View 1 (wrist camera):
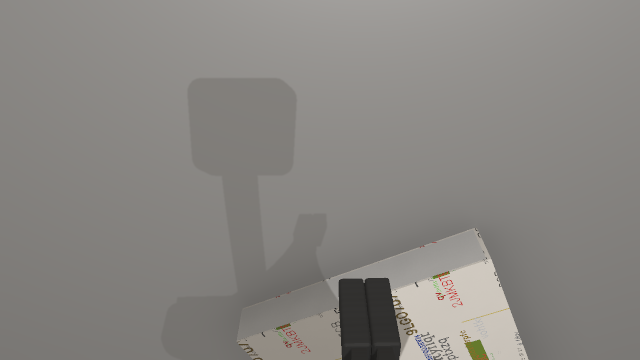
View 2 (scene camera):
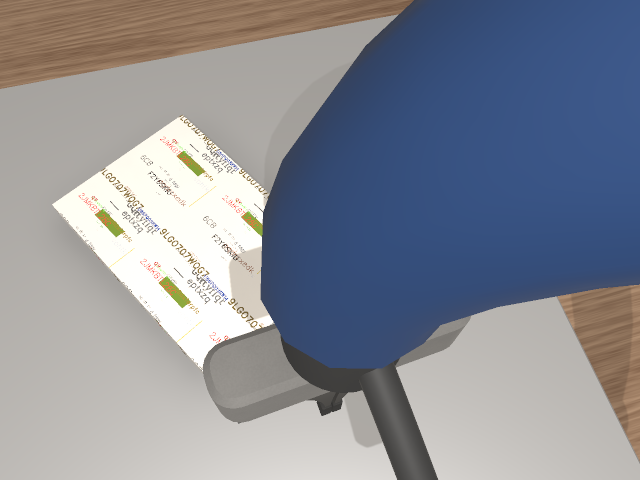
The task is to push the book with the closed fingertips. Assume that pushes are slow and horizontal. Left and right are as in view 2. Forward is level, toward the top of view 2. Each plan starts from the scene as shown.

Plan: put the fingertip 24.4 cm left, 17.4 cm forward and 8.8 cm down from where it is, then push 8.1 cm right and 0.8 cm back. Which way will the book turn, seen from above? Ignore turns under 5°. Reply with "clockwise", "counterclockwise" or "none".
clockwise

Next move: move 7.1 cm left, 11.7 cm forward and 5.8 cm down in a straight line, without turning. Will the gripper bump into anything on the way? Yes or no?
No

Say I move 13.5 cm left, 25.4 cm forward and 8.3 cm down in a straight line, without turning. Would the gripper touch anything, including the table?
Yes

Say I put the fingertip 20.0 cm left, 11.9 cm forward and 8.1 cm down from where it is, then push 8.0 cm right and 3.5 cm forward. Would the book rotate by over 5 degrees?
No

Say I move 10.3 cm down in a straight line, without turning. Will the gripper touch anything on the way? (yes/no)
yes

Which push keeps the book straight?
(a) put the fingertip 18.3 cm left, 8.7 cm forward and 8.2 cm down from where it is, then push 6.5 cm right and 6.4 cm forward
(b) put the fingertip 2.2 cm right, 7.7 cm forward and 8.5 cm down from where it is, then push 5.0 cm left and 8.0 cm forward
(a)

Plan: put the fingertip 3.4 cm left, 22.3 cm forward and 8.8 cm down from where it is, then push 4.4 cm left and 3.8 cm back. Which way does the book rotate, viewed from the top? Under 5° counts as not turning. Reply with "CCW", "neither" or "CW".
neither

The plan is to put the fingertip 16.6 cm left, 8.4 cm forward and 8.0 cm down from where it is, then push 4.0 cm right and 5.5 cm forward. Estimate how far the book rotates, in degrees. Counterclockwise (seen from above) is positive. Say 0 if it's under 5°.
0

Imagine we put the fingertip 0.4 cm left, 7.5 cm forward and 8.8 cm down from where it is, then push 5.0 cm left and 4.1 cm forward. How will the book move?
It slides along with almost no turn.

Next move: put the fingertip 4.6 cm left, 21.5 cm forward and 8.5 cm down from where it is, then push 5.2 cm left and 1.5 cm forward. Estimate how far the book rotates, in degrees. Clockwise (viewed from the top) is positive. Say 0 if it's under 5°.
-12

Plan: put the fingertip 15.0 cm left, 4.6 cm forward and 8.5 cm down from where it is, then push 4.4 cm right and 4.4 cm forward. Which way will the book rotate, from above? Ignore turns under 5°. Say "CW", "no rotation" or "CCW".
CCW

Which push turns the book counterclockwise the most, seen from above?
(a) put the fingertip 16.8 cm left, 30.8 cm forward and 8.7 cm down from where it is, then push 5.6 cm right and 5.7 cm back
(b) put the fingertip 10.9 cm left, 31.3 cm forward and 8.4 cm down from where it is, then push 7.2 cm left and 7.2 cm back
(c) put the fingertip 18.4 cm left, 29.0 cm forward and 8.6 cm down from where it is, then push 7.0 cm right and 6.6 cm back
(b)
